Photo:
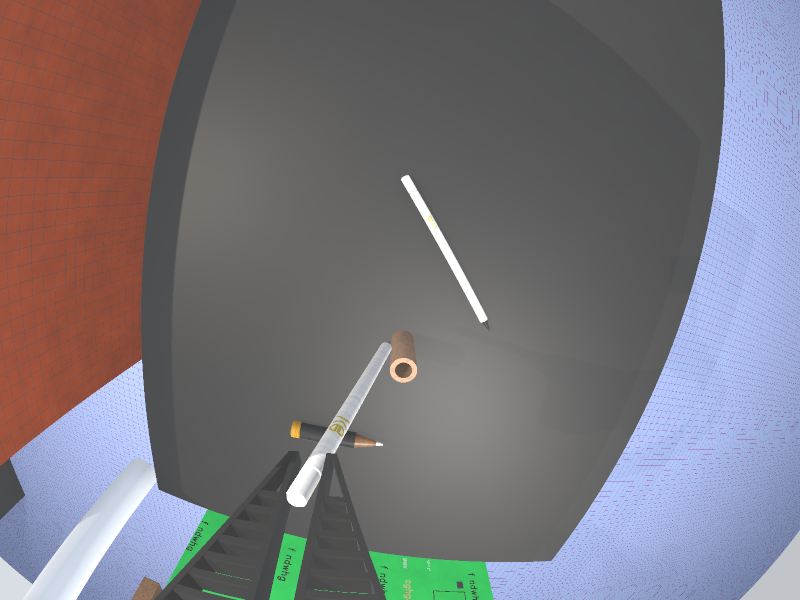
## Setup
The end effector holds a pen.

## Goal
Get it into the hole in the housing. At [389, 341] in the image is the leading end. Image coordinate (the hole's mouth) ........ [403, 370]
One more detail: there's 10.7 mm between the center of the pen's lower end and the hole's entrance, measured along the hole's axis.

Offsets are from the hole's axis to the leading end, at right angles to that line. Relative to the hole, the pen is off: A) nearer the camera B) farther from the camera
A

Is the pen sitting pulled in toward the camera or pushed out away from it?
Pulled in toward the camera, 26.2 mm.

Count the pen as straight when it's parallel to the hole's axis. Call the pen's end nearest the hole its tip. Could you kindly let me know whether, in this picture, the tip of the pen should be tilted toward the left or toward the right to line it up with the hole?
The tip should be tilted toward the left.

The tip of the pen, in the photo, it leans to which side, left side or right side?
right
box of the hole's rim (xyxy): [394, 362, 412, 378]
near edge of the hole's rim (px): [403, 362]
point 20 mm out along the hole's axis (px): [403, 383]
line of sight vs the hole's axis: 25°
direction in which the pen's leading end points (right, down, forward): [0.18, -0.24, 0.95]
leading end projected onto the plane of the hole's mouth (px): [390, 335]
